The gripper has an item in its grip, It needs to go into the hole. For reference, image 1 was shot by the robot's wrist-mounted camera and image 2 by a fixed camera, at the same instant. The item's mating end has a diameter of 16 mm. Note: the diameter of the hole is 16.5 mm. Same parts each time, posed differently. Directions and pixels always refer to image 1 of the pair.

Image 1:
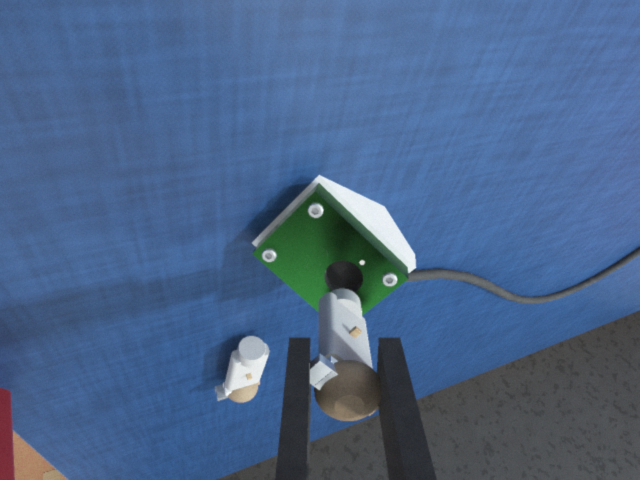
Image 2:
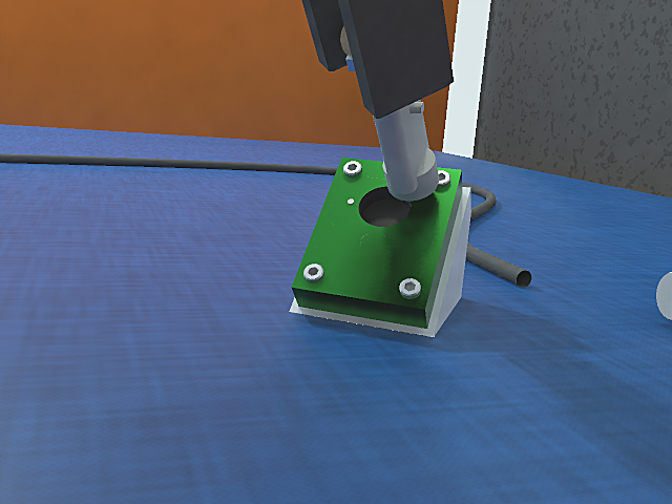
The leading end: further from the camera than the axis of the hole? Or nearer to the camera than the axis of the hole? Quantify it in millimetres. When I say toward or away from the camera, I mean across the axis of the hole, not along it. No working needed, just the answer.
Further, 10.5 mm
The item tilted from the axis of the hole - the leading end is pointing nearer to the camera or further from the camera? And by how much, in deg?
Further, 2 degrees
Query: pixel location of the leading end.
(341, 304)

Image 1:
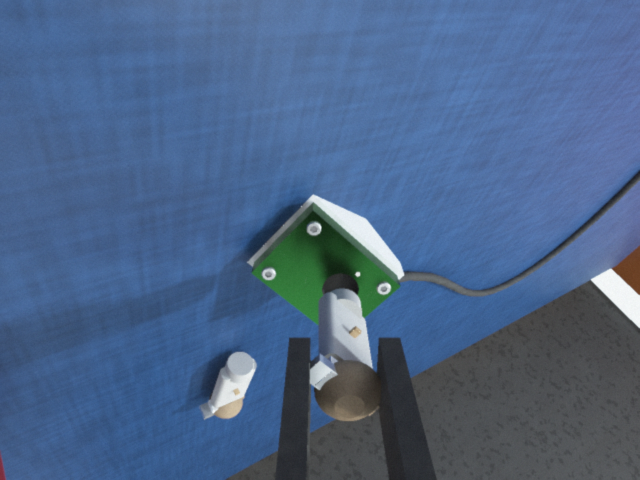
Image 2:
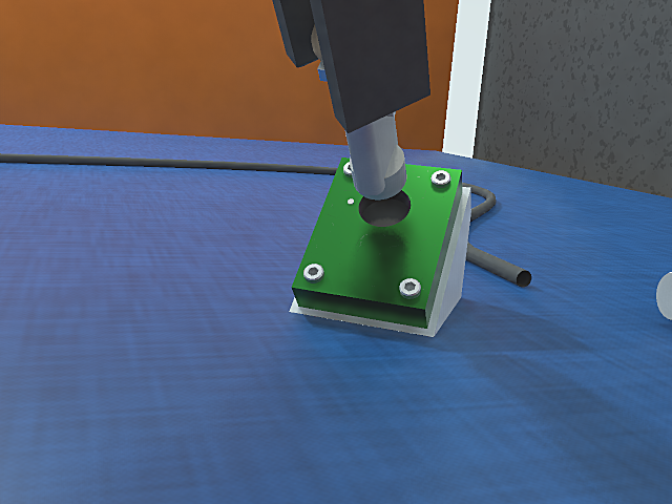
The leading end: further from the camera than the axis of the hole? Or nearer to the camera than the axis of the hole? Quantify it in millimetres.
0.0 mm
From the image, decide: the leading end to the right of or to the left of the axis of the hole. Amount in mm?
0.0 mm
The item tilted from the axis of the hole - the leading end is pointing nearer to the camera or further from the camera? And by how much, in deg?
0 degrees
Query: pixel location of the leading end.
(341, 304)

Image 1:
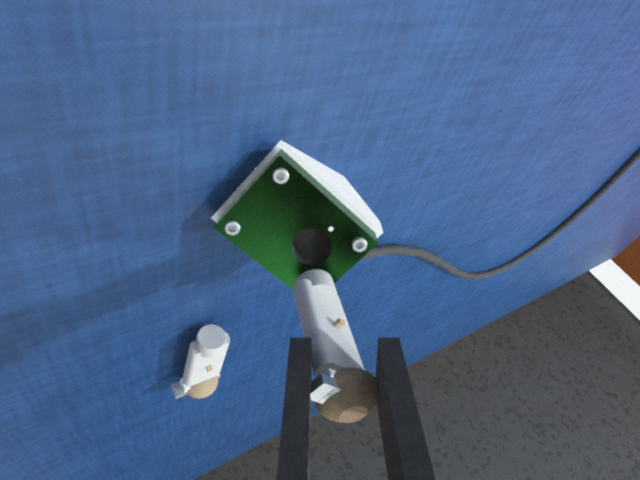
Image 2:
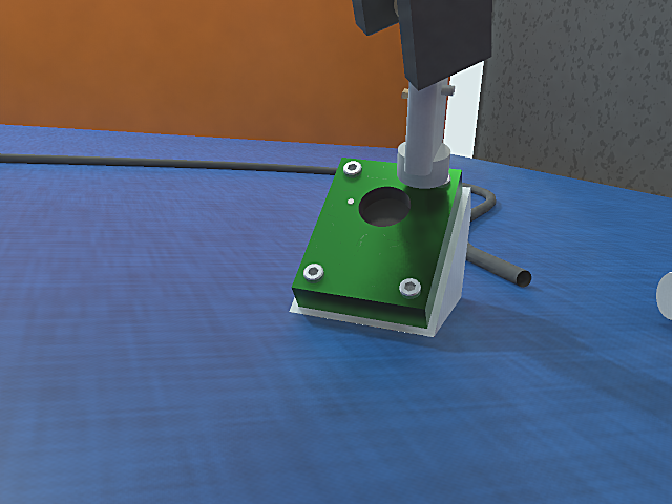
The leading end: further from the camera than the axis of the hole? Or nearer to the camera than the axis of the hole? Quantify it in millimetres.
Further, 14.1 mm
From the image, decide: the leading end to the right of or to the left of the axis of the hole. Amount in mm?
Right, 0.7 mm
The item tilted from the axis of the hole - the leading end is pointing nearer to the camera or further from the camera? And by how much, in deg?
Nearer, 16 degrees
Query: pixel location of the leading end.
(312, 282)

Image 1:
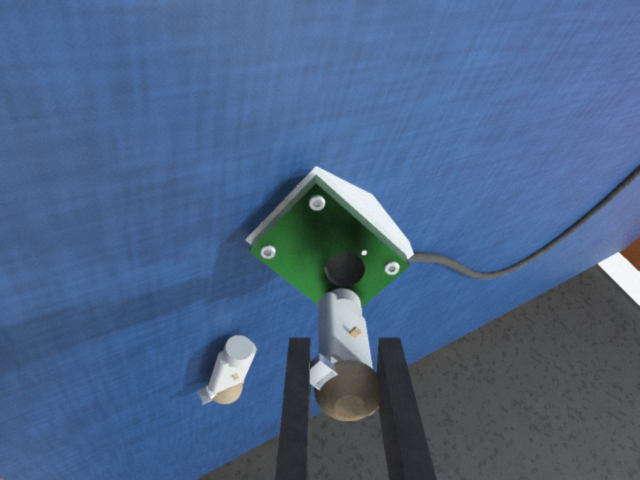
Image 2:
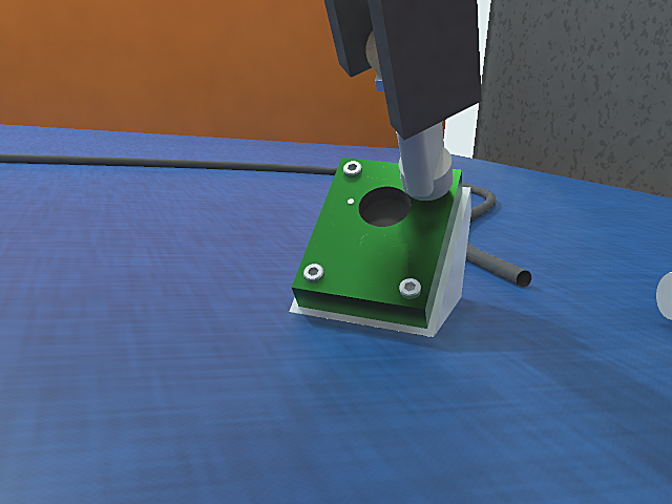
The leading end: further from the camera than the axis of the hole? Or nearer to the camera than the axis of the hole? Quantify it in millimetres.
Further, 14.9 mm
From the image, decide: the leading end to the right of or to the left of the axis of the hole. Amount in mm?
Left, 2.6 mm
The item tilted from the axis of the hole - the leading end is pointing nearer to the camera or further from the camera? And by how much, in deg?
Further, 2 degrees
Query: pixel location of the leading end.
(341, 304)

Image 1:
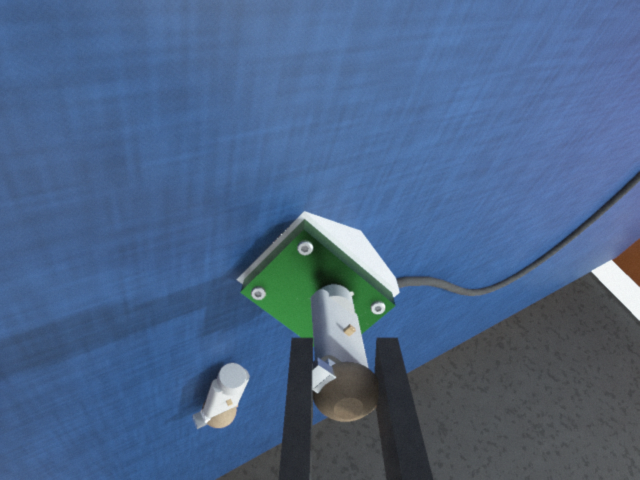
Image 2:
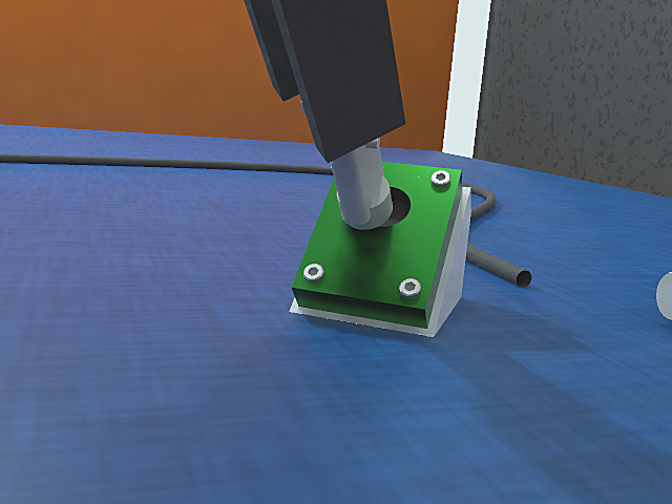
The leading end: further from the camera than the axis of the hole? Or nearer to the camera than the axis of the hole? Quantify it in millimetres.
Nearer, 6.0 mm
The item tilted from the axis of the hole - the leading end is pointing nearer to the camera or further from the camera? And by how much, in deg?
Nearer, 1 degree
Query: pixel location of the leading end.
(333, 299)
